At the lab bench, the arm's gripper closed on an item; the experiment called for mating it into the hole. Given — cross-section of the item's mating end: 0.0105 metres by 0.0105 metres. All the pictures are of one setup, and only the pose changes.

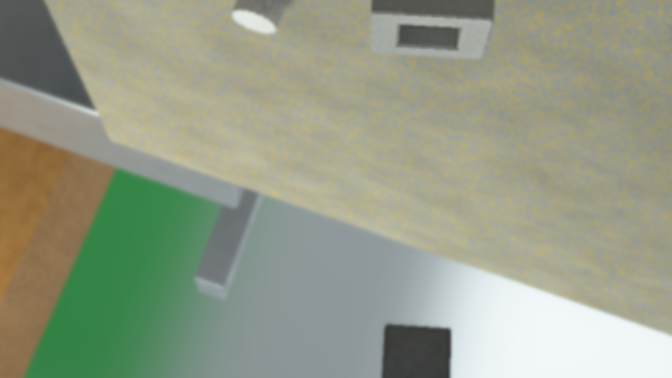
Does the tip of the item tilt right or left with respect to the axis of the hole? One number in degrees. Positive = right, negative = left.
0.0

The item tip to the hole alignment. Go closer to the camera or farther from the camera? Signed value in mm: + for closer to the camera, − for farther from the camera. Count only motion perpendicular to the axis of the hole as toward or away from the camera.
0.0

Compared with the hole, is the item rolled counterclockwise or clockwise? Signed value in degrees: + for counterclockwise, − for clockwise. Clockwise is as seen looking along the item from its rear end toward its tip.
0.0

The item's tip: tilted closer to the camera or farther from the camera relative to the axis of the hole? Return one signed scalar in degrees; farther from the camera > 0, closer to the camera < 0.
0.0

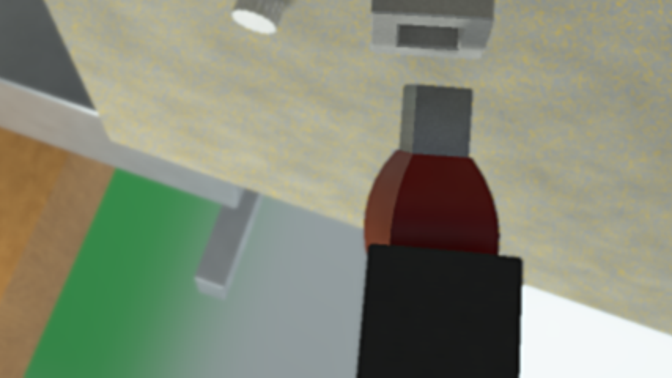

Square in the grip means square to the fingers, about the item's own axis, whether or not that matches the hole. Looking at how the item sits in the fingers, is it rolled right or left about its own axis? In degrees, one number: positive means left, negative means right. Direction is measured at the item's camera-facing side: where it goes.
-12.3

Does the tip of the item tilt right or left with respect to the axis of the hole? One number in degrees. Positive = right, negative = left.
1.5

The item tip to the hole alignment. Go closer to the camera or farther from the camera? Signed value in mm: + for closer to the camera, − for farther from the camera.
6.5

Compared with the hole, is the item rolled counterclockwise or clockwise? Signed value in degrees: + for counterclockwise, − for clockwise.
-12.2

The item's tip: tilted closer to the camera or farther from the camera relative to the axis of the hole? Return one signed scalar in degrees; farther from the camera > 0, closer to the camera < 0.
-16.1

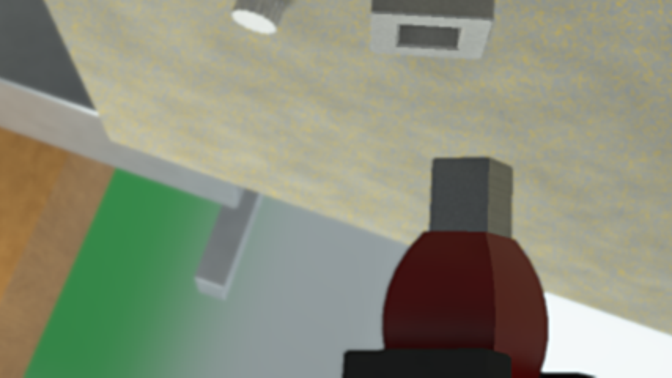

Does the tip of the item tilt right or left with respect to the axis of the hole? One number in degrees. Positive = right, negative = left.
0.3

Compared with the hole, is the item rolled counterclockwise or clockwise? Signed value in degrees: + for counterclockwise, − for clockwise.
29.2

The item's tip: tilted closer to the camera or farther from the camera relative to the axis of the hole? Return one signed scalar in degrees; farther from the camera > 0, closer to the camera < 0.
-4.5

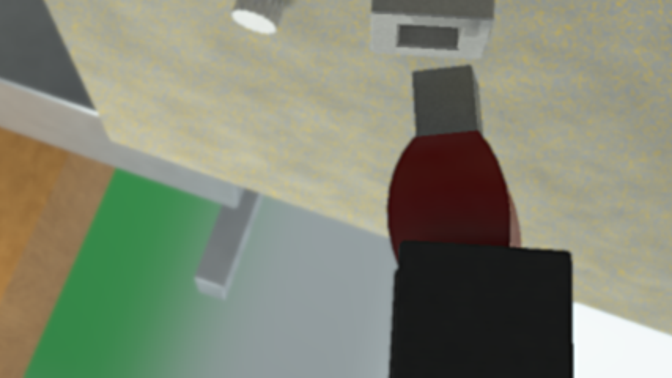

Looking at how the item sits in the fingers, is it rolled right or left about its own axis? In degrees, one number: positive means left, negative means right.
12.0

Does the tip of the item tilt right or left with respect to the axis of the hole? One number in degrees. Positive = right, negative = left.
-6.1

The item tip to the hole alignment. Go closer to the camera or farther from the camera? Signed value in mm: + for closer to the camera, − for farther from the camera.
-0.4

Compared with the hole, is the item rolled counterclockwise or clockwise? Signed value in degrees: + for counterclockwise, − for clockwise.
12.2

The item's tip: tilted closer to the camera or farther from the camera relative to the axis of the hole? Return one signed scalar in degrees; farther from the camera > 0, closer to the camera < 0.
1.7

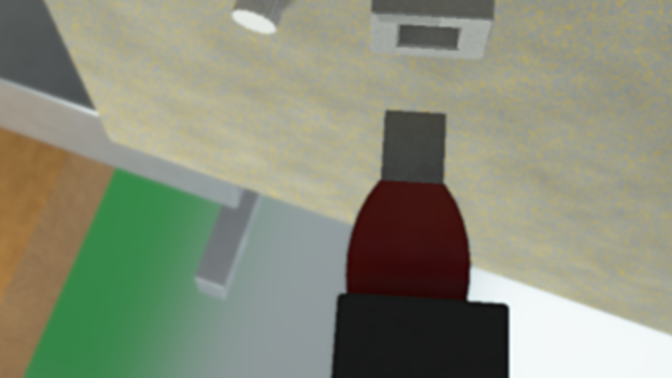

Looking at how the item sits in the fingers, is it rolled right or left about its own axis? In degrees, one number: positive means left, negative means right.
0.7

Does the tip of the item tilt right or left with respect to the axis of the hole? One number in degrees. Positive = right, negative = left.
0.2

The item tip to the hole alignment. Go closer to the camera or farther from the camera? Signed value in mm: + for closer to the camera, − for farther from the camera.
-0.1

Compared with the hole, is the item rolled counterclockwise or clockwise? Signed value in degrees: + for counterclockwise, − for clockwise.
1.2

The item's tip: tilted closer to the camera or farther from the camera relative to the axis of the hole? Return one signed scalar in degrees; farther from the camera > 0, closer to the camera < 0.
-2.2

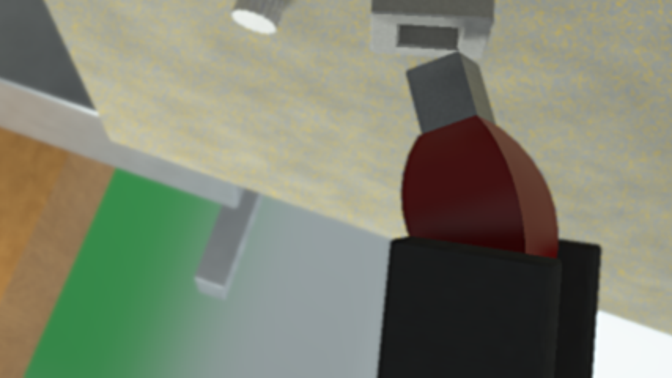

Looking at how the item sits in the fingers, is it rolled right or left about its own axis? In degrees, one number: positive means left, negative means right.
-1.3

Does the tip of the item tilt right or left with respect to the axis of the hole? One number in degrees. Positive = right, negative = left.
-16.8

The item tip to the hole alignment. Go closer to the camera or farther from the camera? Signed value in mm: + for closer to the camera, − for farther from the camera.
0.1

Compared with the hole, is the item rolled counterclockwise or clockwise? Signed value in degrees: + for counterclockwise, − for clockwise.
25.0

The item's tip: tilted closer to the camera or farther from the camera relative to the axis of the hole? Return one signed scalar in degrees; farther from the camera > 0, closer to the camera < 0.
0.0

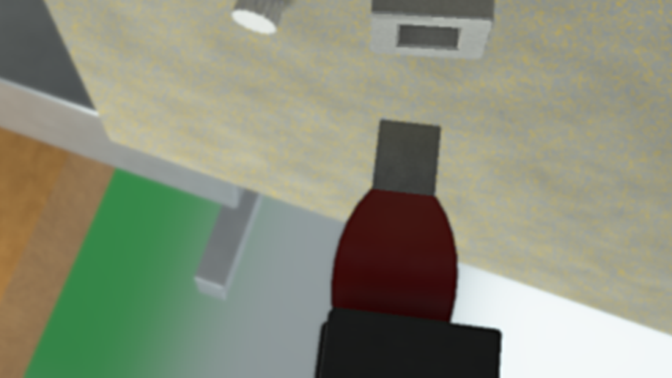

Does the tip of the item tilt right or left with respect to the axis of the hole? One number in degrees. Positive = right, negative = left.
3.0

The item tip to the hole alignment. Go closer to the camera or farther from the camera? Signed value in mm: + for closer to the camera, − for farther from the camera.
-0.1

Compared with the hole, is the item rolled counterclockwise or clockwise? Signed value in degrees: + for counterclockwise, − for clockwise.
0.1

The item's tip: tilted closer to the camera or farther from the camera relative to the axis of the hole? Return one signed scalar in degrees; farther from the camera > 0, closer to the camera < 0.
0.0

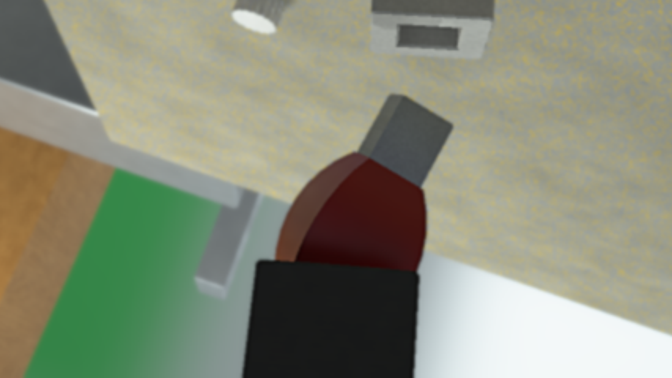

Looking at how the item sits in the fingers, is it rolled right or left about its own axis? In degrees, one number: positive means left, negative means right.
-19.5

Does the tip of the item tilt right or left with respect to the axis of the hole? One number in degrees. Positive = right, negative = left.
26.4

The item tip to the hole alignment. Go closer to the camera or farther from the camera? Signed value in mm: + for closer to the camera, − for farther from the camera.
1.2

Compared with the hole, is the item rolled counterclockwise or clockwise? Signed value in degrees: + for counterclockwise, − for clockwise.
-17.2

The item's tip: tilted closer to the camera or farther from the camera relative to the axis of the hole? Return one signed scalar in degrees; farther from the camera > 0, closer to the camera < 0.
-9.8
